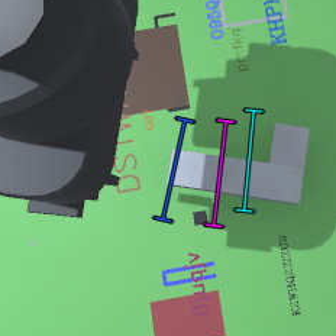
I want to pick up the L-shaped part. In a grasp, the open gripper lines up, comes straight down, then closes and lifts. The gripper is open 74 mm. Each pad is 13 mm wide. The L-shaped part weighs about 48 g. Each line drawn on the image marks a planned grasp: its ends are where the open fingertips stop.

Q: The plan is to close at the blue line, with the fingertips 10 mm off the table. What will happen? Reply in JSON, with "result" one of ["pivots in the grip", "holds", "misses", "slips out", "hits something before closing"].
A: {"result": "holds"}
